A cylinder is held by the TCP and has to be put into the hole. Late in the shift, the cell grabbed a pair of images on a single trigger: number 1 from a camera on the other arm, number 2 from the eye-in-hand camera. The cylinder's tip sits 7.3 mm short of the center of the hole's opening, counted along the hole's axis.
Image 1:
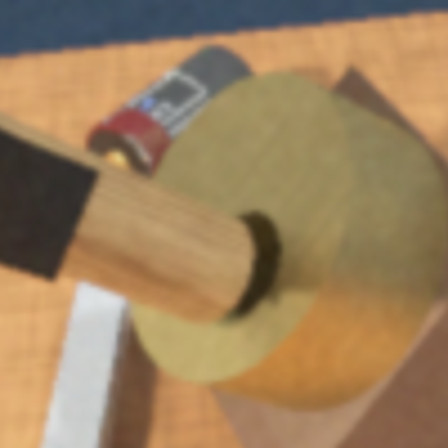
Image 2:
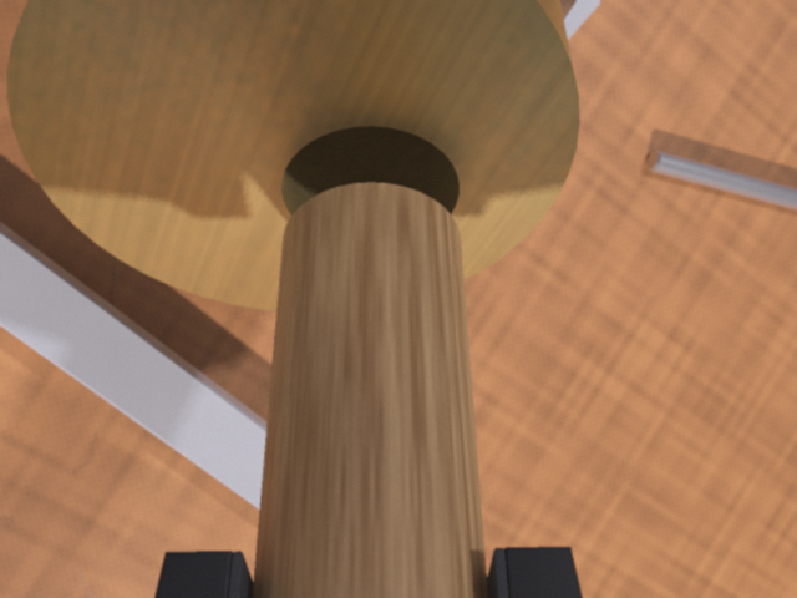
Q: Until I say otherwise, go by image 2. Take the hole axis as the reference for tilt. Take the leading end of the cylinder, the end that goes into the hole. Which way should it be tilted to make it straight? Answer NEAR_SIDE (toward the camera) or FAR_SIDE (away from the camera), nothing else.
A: NEAR_SIDE

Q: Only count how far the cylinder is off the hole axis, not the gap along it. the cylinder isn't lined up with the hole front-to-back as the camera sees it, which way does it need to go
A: forward, toward the camera

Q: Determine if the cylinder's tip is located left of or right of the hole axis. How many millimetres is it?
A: Right, 0.2 mm

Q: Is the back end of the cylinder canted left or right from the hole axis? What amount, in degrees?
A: 0°
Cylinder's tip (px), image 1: [212, 270]
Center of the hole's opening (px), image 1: [241, 264]
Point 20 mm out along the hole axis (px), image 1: [176, 239]
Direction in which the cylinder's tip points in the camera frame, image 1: [0.70, 0.35, 0.63]
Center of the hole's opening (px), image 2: [370, 192]
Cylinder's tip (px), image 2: [372, 246]
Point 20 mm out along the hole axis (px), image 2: [370, 302]
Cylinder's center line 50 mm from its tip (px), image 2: [370, 584]
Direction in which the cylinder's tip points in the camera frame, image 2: [-0.01, -0.79, 0.62]
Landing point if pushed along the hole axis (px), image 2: [372, 208]
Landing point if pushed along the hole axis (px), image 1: [236, 279]
